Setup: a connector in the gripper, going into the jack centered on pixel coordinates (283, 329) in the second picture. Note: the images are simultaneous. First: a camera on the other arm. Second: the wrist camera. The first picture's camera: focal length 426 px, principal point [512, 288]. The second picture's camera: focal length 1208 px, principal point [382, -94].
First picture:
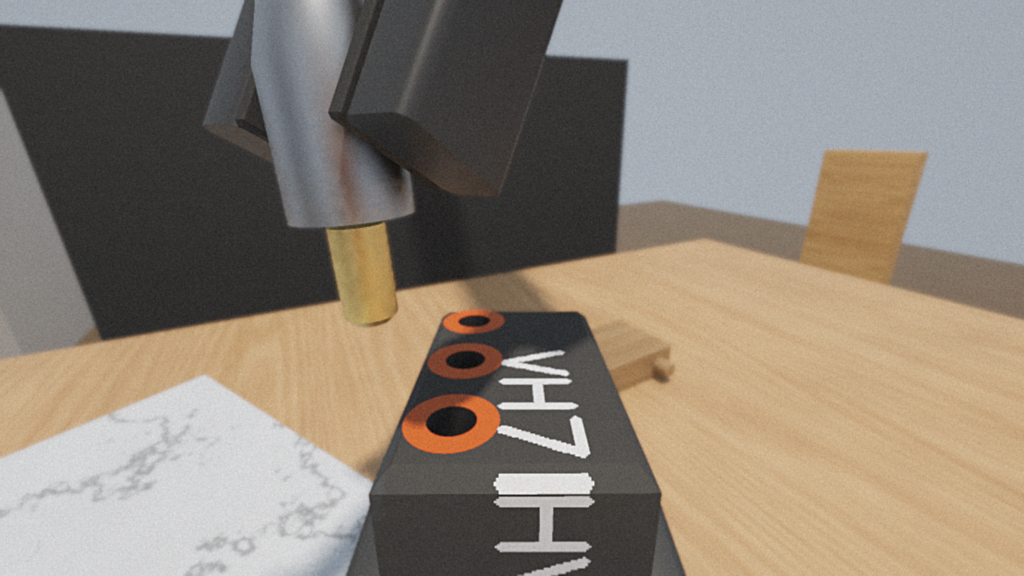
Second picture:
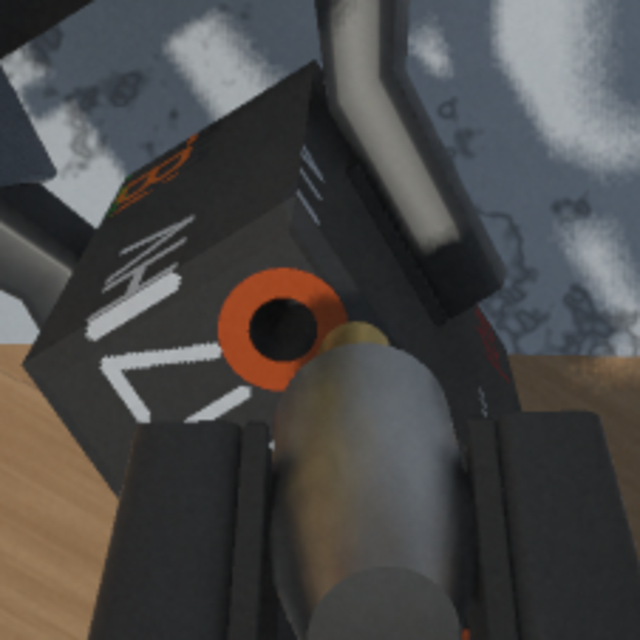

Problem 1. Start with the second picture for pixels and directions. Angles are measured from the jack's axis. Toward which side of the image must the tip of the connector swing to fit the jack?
Right
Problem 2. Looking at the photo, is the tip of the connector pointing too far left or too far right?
It's pointing too far left.
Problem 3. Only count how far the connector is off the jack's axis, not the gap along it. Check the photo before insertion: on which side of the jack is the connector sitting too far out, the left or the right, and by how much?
The right, 5.8 mm
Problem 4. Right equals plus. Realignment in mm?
-5.8 mm
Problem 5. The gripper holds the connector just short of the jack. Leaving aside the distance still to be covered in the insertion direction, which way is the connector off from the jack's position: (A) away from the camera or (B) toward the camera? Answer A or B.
B
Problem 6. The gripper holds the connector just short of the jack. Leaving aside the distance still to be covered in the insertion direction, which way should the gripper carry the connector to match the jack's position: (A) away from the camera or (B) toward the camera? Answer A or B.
A
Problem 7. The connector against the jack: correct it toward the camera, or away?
away
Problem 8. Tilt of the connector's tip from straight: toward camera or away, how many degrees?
Away, 2°
